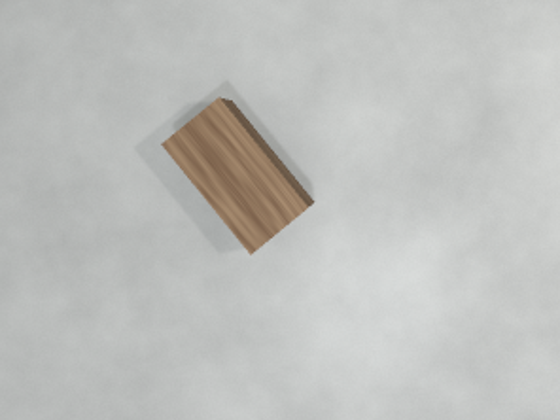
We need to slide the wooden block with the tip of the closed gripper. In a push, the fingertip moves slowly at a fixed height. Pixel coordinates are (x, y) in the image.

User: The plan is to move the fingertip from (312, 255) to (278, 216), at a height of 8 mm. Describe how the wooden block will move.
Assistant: It slides along with almost no turn.
